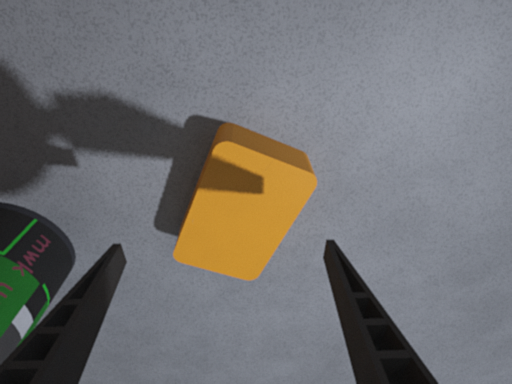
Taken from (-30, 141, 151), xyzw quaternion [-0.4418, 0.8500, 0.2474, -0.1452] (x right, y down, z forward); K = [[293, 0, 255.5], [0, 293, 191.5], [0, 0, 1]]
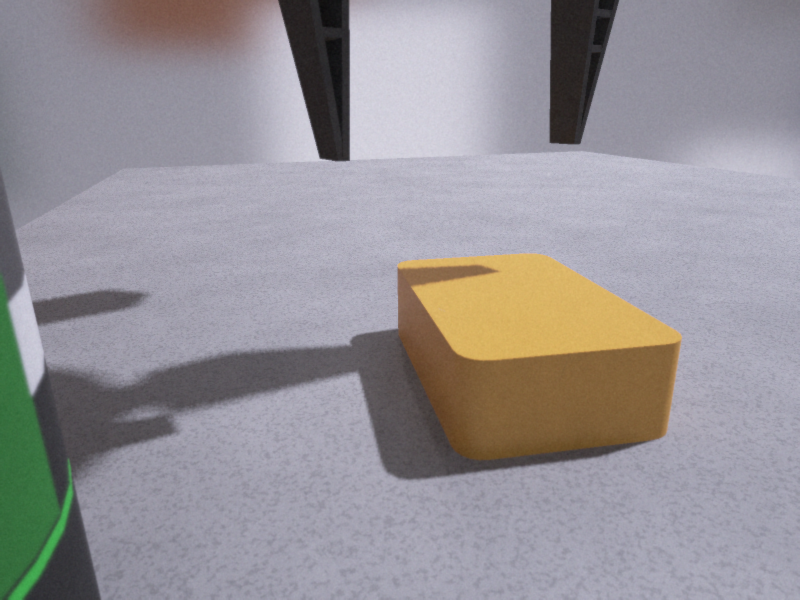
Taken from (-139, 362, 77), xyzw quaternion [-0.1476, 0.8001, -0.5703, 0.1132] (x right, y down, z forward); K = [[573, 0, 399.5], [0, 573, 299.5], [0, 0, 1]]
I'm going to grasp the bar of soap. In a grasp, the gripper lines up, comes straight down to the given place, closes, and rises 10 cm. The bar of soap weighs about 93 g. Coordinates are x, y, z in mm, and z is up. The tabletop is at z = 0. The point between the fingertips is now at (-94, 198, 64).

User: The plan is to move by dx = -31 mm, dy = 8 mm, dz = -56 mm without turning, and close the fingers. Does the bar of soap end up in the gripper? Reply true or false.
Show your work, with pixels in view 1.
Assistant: Open fingertips: (185, 220) and (316, 218)
Their height above the table: 8 mm
Way in: a finger hits the bar of soap at (181, 245).
Answer: false
